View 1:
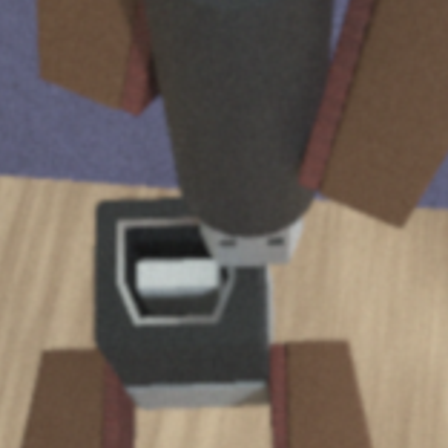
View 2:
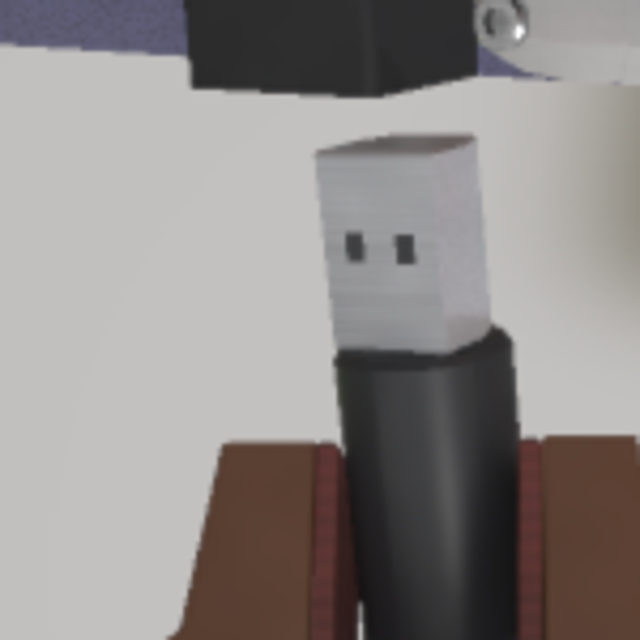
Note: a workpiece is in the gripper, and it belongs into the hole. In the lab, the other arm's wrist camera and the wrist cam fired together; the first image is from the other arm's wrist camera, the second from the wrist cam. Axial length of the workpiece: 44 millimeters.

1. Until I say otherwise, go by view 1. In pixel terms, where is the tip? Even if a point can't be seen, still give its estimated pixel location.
[251, 222]
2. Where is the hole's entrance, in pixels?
[176, 270]
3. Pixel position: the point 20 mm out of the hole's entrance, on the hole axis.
[139, 176]
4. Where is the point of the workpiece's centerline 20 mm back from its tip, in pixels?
[246, 116]
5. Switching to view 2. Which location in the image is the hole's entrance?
[337, 81]
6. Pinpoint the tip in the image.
[404, 142]
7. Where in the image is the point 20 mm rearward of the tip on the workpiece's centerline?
[434, 465]
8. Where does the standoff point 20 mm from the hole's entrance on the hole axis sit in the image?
[355, 397]
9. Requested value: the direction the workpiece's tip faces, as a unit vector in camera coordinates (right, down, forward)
[-0.06, -0.94, -0.33]
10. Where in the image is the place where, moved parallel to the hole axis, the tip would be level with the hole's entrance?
[402, 91]
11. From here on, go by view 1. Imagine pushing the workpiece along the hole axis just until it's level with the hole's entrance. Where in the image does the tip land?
[254, 235]
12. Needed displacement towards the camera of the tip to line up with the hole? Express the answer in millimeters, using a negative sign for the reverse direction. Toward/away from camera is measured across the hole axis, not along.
+1.0
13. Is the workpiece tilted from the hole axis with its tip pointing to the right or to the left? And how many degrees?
left, 3°
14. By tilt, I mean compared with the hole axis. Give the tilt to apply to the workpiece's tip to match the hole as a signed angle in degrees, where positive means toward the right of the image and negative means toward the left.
+3°
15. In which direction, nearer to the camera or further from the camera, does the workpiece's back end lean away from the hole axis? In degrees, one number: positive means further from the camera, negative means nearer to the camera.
-1
